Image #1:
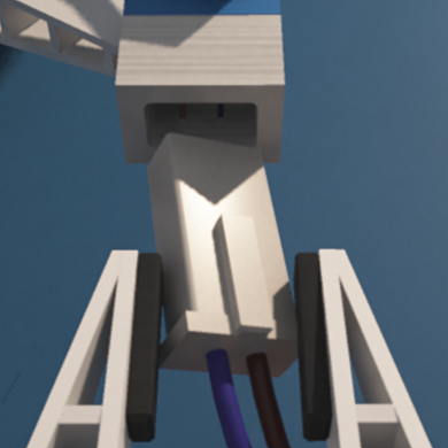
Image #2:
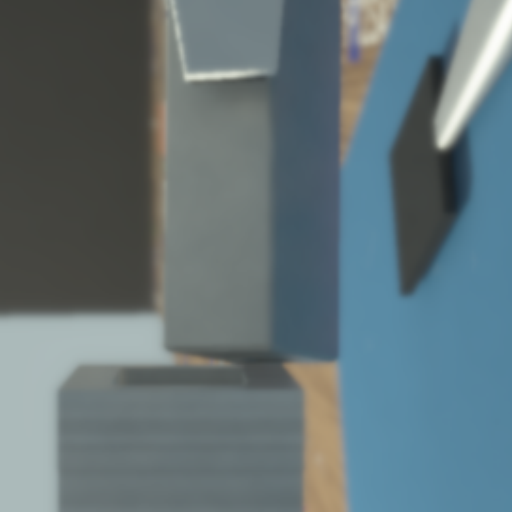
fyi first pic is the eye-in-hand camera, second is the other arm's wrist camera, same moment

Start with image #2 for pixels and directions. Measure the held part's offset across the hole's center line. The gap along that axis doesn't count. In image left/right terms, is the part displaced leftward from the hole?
No

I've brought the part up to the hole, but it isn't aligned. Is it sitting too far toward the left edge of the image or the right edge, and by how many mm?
The right edge, 4.2 mm

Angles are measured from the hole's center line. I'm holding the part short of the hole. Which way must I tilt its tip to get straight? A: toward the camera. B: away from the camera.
B
